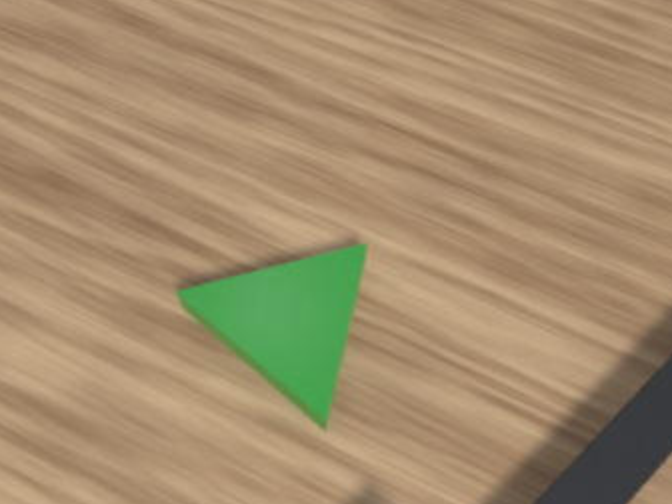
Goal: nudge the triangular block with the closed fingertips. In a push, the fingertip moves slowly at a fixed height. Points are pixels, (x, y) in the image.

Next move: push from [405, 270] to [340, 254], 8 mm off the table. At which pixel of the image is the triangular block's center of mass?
[290, 322]

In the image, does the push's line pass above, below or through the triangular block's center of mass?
Above it

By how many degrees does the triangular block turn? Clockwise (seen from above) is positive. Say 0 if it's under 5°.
-22
